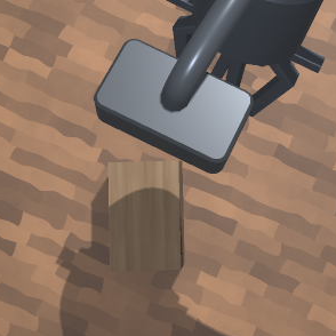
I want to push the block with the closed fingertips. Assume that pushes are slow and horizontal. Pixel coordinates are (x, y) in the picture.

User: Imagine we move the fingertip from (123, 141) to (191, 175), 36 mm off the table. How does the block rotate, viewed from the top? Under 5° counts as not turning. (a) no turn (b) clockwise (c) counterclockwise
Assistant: b
